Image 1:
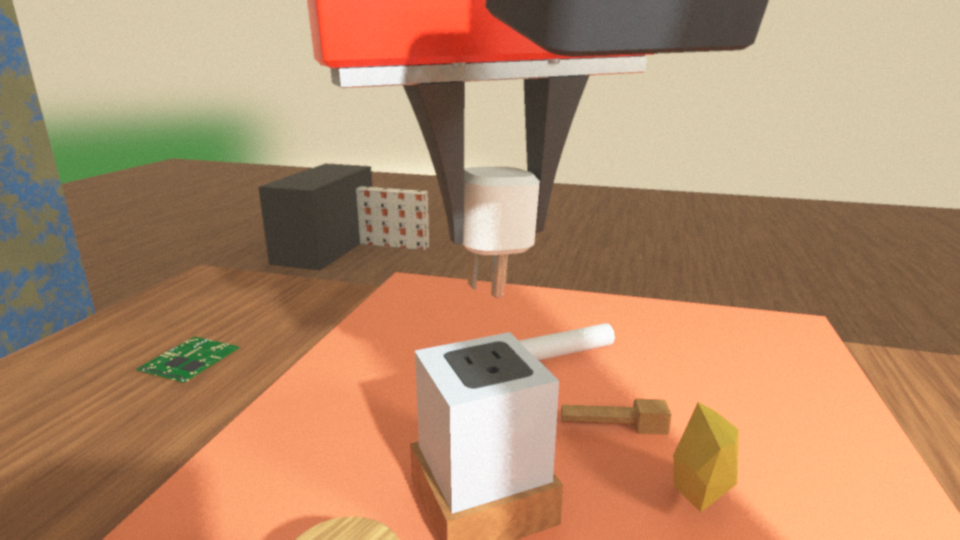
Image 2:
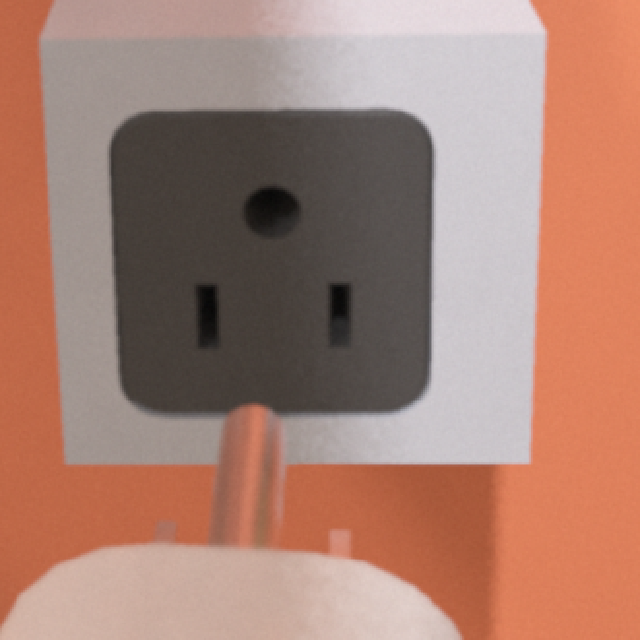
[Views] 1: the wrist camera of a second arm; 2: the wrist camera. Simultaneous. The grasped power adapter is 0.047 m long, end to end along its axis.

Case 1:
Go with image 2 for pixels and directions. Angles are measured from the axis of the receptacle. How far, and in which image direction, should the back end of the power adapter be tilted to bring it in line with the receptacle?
3° to the right
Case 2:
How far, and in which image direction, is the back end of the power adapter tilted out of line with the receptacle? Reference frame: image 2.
3° to the left
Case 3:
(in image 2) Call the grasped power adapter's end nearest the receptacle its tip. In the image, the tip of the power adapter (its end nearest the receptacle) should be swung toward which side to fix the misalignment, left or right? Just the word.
left
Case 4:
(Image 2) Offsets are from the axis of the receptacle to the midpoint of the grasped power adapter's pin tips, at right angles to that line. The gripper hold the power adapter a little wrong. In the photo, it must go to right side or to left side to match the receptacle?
Right side
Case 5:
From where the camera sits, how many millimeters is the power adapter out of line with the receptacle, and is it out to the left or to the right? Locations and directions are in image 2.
2 mm, to the left
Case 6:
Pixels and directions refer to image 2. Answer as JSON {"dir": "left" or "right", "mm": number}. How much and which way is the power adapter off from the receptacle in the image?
{"dir": "left", "mm": 2}
